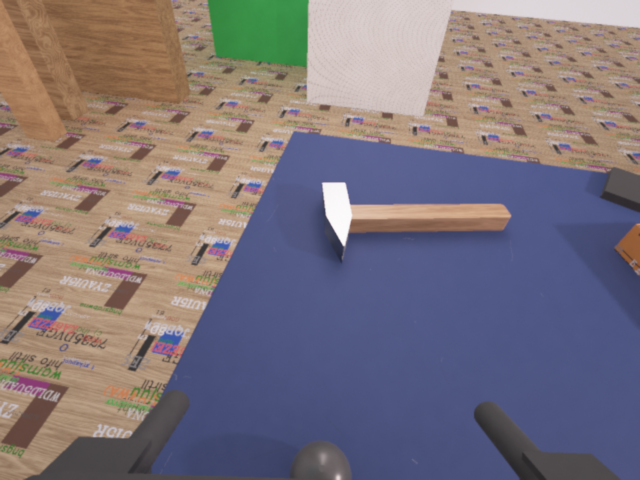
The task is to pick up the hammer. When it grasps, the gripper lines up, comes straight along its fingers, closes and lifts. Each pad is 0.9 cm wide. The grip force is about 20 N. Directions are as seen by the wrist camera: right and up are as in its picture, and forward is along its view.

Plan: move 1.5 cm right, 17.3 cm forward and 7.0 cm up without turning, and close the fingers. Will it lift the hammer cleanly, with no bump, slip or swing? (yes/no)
no

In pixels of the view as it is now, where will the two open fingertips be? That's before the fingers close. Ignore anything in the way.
[282, 226] and [402, 231]
